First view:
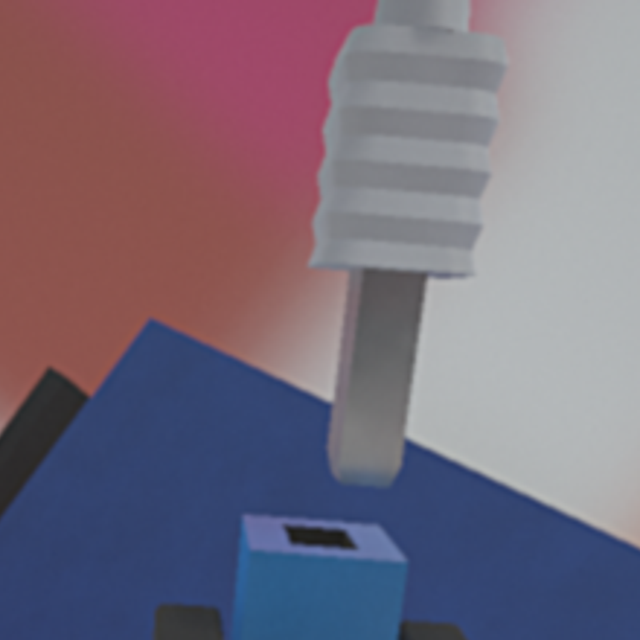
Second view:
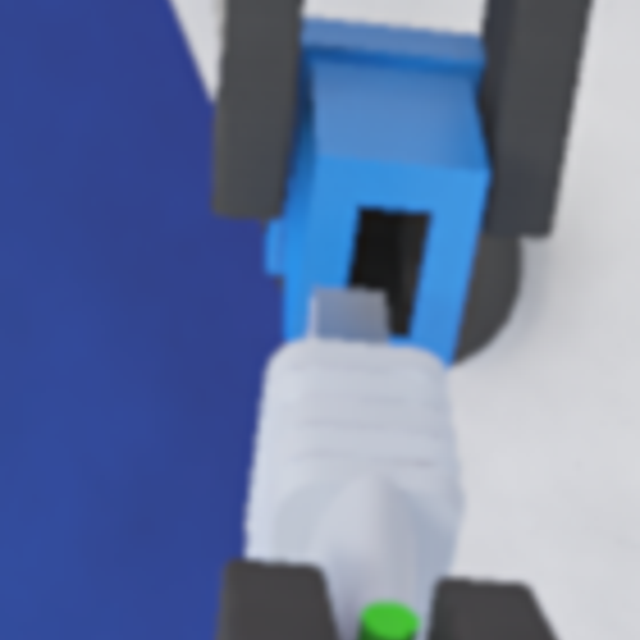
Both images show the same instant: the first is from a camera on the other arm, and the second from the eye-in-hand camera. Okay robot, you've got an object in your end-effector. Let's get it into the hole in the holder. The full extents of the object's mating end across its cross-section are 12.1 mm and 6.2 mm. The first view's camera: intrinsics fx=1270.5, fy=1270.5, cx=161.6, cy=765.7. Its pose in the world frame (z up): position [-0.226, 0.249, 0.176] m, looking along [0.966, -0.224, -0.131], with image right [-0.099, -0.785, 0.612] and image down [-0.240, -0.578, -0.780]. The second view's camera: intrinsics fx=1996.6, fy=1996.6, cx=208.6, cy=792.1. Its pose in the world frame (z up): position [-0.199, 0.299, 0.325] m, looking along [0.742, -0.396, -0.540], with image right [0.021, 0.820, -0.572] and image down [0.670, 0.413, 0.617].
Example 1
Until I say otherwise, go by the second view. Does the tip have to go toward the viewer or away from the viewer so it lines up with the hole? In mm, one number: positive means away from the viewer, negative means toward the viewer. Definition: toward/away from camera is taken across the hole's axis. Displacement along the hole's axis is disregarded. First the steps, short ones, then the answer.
The second view: tip at [338, 338], hole at [384, 273]
The first view: tip at [359, 479], hole at [319, 536]
Let g be the gap along the axis, d the offset away from the second view's camera, and s the offset to the right in the second view
s ≈ -4.7 mm
In the second view it looks 5.1 mm out along the axis: 0.45 g + 0.89 d + 0.02 s = 5.1
In the first view it looks 6.3 mm out along the axis: 0.99 g + 0.15 d - 0.05 s = 6.3
Solving: g = 5.7 mm, d = 3.0 mm
=> -3.0
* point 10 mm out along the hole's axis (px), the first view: [330, 438]
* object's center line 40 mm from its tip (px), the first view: [416, 51]
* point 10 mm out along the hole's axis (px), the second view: [390, 326]
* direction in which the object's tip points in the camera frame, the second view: [0.02, -0.66, 0.75]
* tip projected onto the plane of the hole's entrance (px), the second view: [336, 308]
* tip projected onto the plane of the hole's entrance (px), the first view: [352, 533]

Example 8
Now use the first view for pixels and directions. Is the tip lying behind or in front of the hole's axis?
behind

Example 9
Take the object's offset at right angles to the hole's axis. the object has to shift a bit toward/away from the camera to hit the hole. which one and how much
toward, 4.4 mm
